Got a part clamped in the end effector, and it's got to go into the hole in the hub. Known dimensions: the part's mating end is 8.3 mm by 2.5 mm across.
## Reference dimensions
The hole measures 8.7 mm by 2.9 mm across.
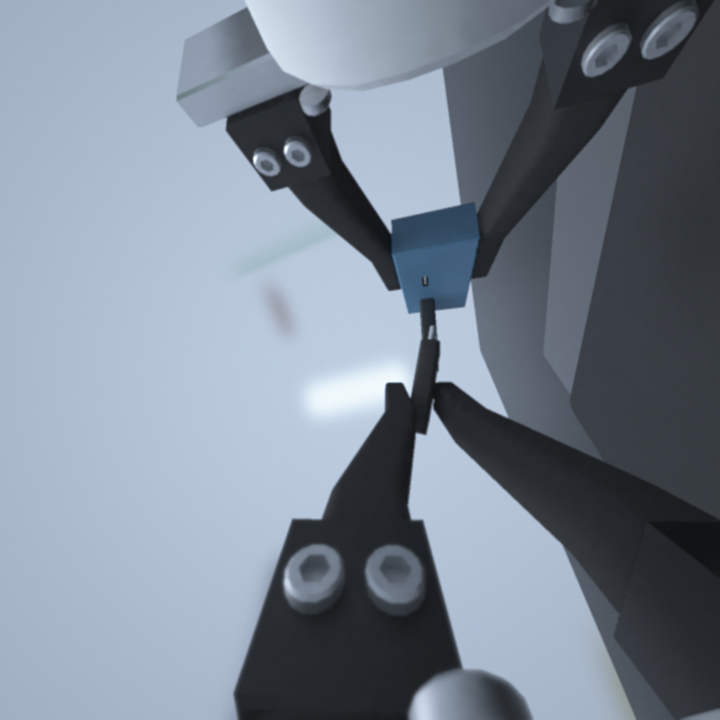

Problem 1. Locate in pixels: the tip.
(433, 329)
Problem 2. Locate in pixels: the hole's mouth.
(425, 281)
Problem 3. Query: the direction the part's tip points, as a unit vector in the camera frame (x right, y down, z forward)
[0.22, -0.95, 0.22]
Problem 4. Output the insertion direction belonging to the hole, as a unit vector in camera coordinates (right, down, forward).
[0.00, -0.97, 0.24]
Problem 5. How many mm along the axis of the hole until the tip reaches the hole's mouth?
25 mm
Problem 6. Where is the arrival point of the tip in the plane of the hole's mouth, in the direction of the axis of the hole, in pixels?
(430, 276)
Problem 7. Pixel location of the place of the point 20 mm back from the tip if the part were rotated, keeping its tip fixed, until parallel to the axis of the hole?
(437, 377)
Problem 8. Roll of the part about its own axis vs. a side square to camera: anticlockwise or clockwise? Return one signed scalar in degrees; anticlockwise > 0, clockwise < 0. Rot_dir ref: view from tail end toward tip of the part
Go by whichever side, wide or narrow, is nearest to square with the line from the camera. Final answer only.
+5
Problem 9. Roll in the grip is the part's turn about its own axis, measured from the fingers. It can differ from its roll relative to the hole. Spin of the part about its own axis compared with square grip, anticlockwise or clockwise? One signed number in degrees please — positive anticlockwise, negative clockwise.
+15
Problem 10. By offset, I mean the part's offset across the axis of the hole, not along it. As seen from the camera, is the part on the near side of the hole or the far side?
near
